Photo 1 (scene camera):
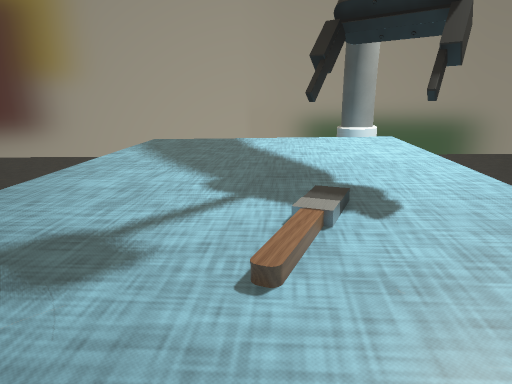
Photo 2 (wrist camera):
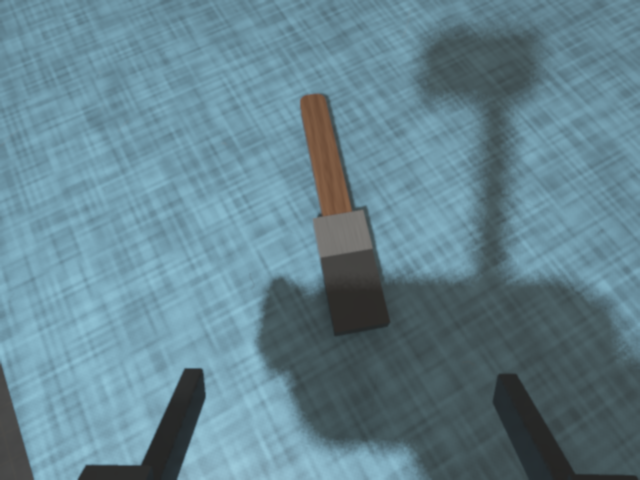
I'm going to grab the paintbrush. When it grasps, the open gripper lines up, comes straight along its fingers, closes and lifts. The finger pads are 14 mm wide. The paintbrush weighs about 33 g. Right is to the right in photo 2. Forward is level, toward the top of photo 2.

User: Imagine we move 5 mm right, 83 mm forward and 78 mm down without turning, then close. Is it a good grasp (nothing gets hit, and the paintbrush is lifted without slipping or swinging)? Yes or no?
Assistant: Yes

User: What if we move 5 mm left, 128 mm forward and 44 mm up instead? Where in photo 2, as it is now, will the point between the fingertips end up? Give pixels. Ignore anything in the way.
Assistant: (334, 29)

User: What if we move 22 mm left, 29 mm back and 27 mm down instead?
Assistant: (292, 466)

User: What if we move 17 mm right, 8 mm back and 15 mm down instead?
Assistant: (390, 408)

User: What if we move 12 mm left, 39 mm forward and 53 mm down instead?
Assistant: (317, 314)
